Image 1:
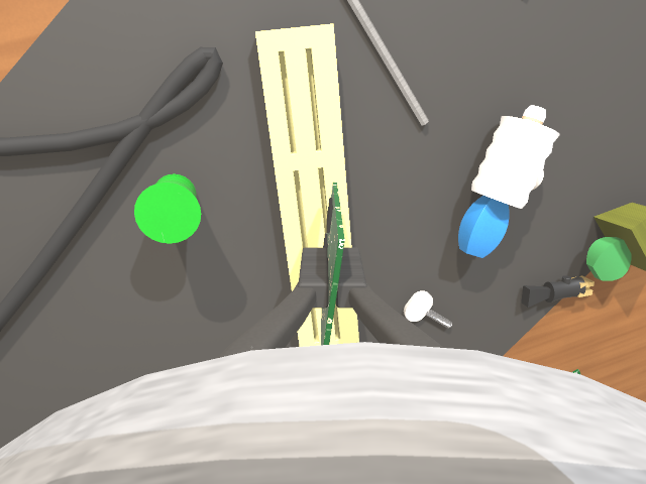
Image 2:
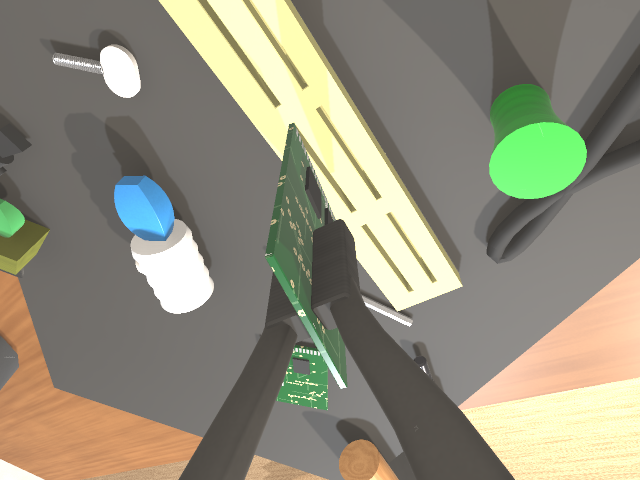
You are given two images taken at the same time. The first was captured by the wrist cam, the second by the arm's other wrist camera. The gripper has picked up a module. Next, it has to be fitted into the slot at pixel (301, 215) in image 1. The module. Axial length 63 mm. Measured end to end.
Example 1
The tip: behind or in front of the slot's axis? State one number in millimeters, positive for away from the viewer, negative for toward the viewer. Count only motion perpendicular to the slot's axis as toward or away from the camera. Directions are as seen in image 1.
4.1
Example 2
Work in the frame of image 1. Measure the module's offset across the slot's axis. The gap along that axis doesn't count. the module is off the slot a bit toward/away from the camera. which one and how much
away, 4.1 mm
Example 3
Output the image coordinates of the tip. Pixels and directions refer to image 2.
(315, 177)
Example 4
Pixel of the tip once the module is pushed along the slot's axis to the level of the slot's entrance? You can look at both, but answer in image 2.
(317, 163)
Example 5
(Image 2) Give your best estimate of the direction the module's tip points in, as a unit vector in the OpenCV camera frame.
[0.00, -0.57, 0.82]
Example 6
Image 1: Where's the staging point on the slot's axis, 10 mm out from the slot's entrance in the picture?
(301, 222)
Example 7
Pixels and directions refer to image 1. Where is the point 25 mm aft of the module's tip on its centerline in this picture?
(329, 250)
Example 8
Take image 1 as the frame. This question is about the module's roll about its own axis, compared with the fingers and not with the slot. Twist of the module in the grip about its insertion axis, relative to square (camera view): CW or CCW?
CW
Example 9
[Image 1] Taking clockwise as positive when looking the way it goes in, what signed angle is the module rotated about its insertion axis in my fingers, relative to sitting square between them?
7°
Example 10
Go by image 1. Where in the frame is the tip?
(329, 227)
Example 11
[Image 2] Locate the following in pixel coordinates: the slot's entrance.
(350, 155)
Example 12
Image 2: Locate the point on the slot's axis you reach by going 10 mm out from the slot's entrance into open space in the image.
(350, 170)
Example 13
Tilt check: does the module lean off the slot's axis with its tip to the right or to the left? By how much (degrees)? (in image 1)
Right, 4 degrees
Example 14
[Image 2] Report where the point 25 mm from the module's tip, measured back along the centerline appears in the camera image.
(314, 221)
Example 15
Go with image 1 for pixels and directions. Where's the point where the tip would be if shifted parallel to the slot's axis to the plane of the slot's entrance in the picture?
(326, 219)
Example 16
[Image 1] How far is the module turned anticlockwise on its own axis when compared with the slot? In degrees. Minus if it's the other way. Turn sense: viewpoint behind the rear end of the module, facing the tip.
-13
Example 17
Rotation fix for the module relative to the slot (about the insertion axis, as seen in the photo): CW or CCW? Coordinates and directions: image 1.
CCW
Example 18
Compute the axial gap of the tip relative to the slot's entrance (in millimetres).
9.5 mm
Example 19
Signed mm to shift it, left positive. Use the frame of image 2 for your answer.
-10.2 mm
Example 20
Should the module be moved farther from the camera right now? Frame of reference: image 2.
No
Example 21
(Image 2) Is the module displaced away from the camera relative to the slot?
Yes
